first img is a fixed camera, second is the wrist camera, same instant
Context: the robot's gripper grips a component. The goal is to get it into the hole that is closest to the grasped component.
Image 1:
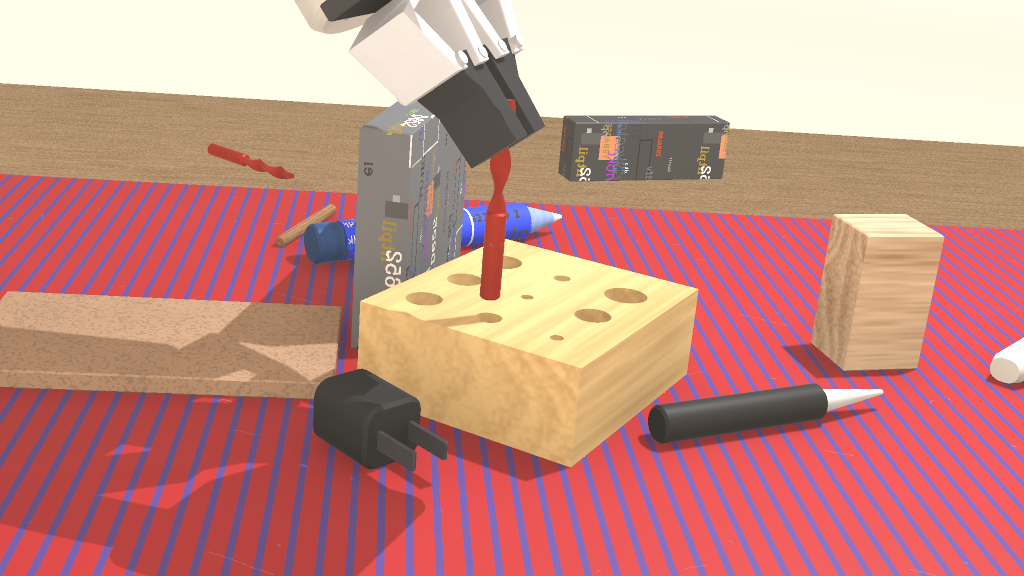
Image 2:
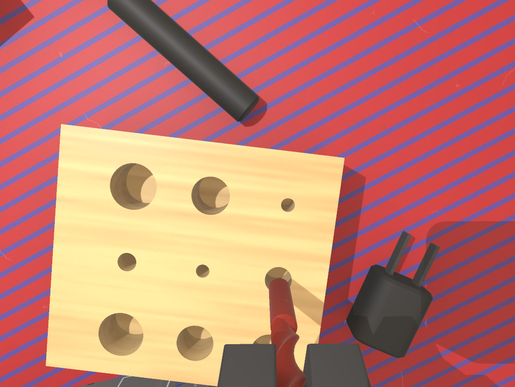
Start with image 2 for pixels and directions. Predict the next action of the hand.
It's lined up and straight, so push it straight in.
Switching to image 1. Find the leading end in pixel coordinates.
(489, 297)
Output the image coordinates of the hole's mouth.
(488, 317)
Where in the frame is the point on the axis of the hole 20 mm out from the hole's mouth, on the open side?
(492, 263)
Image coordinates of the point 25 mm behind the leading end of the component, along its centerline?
(495, 229)
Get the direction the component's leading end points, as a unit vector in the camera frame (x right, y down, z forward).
[-0.08, 0.94, 0.34]
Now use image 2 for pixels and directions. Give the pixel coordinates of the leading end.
(279, 287)
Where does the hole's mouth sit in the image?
(278, 280)
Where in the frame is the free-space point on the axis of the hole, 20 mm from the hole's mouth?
(280, 301)
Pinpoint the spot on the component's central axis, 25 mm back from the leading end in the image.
(282, 318)
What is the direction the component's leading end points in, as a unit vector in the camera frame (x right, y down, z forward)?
[0.01, -0.11, 0.99]
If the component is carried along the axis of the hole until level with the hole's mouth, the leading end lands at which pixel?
(278, 280)
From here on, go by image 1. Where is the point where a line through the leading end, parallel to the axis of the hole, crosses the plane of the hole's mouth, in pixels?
(488, 317)
